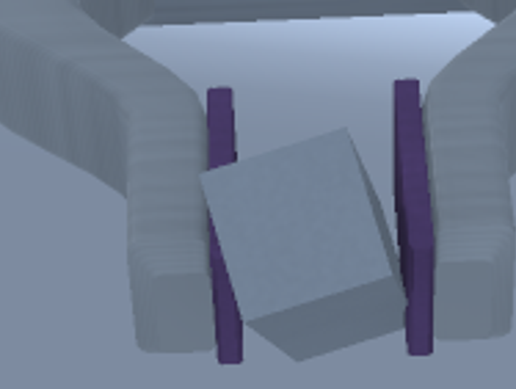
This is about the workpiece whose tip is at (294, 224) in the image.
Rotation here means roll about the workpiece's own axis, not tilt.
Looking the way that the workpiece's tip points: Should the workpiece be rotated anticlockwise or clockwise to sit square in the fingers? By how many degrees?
anticlockwise, 14.5°
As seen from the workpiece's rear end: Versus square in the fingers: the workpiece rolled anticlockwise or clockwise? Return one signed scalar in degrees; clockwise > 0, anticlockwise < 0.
14.5
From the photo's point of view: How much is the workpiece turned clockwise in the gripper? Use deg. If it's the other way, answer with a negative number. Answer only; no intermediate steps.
-14.5
